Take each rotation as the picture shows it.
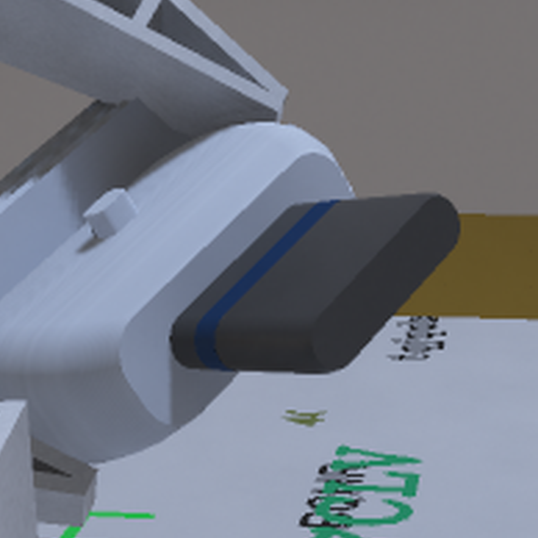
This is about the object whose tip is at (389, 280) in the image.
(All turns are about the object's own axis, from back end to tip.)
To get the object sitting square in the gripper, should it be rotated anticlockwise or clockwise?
anticlockwise
